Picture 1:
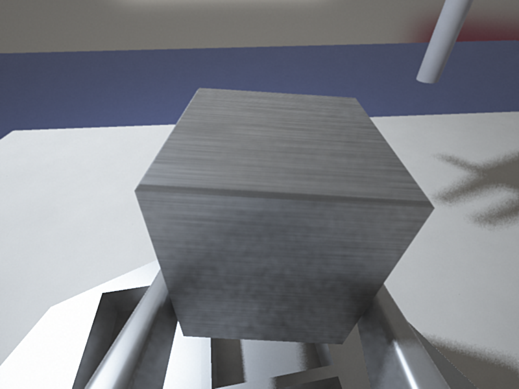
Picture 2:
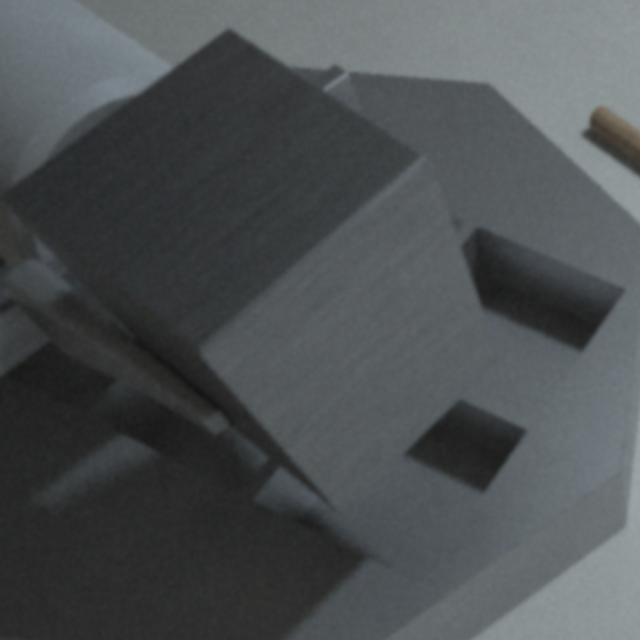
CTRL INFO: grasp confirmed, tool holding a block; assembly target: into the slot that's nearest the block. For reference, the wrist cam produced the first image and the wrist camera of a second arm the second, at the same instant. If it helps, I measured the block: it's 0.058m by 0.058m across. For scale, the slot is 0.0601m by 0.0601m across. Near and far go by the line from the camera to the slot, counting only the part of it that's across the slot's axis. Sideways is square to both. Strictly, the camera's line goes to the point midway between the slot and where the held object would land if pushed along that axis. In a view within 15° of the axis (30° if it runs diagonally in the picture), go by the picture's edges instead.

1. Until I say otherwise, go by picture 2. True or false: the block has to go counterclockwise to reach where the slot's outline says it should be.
True.

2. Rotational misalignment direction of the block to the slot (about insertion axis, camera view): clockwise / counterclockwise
clockwise

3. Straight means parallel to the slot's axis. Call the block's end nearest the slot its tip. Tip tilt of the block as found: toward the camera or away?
As found, the tip is tilted 2° away from the camera.

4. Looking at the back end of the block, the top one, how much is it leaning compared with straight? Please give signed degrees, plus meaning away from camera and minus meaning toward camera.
-2°

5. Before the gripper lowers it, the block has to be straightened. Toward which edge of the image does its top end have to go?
Right

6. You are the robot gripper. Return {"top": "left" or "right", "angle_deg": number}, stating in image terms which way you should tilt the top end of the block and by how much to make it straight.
{"top": "right", "angle_deg": 3}

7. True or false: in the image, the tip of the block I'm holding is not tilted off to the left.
True
